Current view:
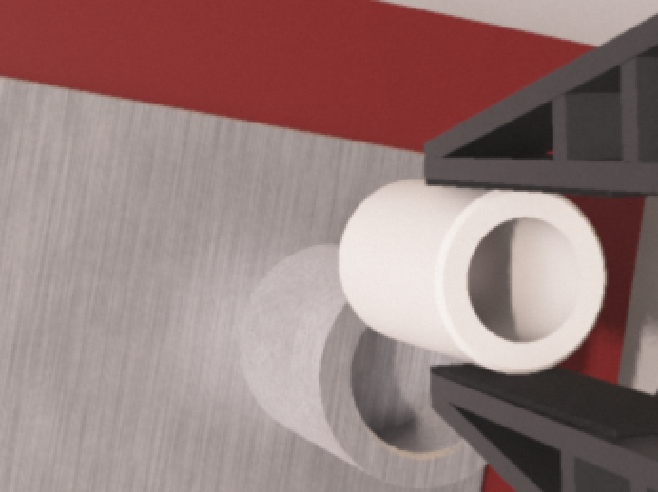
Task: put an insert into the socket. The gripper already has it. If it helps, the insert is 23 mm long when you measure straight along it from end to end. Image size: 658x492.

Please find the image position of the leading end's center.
x=414, y=260
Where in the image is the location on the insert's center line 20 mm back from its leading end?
x=505, y=276
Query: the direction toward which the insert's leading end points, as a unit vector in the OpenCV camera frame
[-0.28, 0.00, 0.96]
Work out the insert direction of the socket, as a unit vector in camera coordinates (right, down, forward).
[-0.27, 0.00, 0.96]
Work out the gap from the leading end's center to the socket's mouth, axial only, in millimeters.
14.9 mm
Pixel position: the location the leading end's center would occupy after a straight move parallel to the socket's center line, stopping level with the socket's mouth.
x=361, y=250
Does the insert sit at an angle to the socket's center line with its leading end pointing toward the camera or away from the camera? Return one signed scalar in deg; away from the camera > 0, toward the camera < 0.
0
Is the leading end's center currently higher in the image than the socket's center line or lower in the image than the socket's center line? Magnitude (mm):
higher, 11.3 mm
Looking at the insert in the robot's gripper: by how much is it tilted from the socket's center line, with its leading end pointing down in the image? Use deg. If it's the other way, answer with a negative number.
0
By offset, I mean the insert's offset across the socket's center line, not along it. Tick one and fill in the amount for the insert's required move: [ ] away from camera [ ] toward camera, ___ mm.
Away from camera, 11.4 mm
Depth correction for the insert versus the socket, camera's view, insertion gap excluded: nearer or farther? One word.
farther
